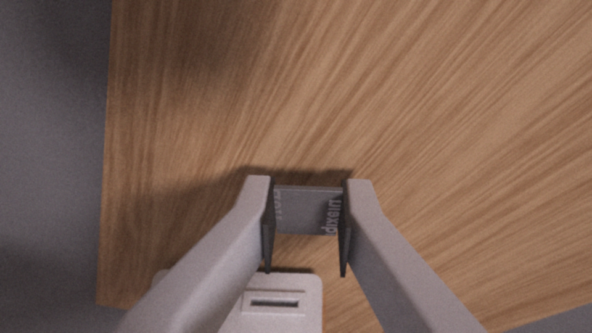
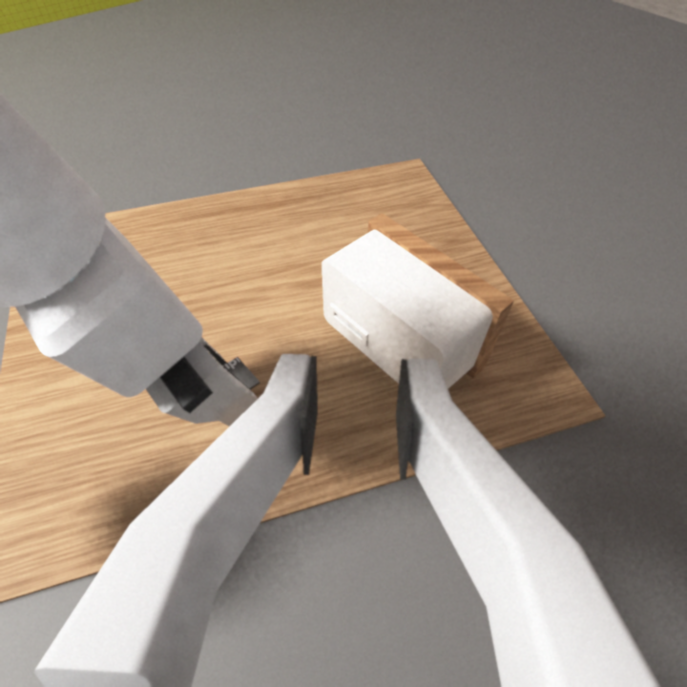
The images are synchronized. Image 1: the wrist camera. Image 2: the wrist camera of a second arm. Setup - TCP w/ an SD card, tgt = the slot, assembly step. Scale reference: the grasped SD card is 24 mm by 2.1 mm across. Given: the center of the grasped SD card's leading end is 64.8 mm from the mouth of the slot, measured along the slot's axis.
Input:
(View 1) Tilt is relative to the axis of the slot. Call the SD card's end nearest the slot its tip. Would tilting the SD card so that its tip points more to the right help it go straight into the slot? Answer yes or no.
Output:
yes
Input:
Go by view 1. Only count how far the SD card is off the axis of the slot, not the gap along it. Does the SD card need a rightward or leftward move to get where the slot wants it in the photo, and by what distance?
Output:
Leftward, 18.9 mm
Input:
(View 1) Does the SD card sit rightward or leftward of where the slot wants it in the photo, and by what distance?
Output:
Rightward, 18.9 mm
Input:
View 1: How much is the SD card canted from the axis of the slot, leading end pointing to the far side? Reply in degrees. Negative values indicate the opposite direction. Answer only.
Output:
2
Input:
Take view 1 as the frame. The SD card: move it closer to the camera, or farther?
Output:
Closer
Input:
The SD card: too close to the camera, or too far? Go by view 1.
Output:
Too far
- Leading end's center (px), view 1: (306, 232)
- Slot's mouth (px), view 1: (274, 302)
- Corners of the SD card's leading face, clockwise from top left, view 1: (277, 229), (335, 231), (335, 236), (277, 233)
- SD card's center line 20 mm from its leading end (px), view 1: (307, 206)
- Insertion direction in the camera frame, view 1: [0.04, 0.64, 0.77]
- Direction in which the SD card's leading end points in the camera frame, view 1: [0.00, 0.62, 0.79]
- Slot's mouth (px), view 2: (347, 325)
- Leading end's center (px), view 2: (248, 369)
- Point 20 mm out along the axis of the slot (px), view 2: (323, 342)
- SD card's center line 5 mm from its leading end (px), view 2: (241, 374)
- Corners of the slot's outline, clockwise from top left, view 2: (334, 312), (361, 335), (361, 339), (334, 316)
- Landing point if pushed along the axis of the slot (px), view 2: (328, 315)
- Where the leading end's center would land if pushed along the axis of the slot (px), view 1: (308, 293)
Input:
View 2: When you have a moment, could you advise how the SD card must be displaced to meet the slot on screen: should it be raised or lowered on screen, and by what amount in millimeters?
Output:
Lowered, 12.4 mm
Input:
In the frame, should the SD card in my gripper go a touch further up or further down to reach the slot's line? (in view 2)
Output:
down
